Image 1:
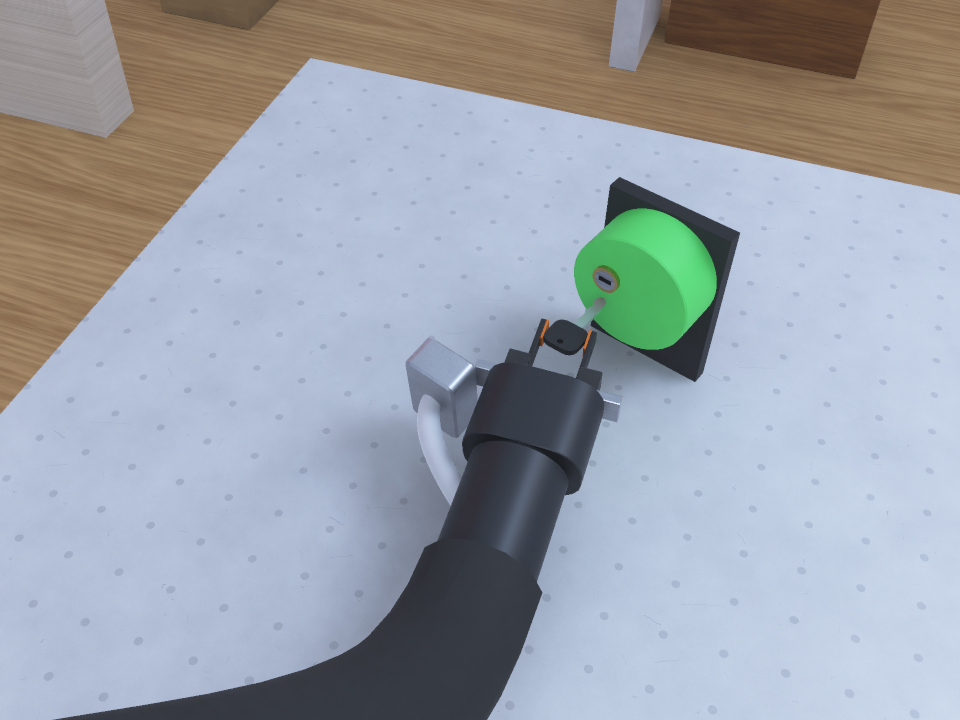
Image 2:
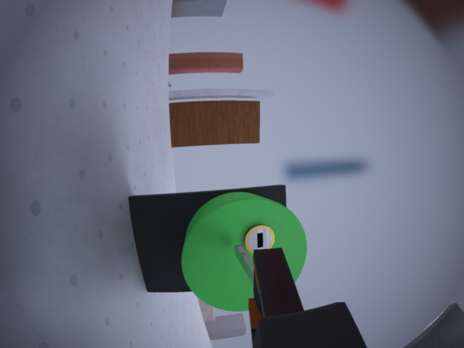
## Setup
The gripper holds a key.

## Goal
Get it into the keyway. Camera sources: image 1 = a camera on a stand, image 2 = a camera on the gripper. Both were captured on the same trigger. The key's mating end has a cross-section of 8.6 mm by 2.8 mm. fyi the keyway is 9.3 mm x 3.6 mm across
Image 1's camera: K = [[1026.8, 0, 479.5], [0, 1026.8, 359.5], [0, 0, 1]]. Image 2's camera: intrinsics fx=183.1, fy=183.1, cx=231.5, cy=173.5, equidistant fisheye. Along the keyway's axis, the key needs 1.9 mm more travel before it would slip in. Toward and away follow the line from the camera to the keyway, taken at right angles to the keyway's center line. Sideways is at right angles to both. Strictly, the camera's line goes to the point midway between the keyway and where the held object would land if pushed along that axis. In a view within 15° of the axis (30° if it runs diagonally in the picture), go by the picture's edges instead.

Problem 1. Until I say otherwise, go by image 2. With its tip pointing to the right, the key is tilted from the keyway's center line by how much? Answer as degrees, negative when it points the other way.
-3.6
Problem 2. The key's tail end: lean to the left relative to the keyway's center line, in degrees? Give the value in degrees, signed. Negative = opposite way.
-3.6
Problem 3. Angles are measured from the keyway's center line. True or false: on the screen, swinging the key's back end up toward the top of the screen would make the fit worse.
False
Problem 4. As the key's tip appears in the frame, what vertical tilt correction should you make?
Tip tilted down
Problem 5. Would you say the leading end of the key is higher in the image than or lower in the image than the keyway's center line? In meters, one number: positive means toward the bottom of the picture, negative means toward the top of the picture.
0.0024
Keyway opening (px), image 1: (604, 280)
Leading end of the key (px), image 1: (602, 299)
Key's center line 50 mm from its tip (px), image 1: (561, 341)
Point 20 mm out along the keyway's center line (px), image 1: (587, 297)
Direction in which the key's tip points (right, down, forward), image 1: [0.58, -0.55, 0.60]
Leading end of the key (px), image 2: (237, 247)
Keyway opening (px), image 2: (260, 240)
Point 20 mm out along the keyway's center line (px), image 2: (272, 253)
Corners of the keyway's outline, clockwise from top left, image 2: (257, 233), (262, 232), (263, 246), (257, 247)
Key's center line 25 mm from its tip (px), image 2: (251, 269)
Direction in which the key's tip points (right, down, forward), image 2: [-0.23, -0.03, 0.97]
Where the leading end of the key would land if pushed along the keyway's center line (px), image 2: (236, 246)
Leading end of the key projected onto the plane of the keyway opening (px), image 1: (604, 297)
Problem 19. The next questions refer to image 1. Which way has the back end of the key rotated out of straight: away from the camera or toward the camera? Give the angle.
Toward the camera, 4.2°
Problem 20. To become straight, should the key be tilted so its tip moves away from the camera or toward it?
It should be tilted so its tip moves toward the camera.
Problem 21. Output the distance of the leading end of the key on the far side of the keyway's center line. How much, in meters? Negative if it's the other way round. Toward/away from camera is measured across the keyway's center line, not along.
0.0121
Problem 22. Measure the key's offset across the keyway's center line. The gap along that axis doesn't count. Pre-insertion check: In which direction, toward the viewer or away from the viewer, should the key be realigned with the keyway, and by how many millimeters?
Toward the viewer, 12.1 mm
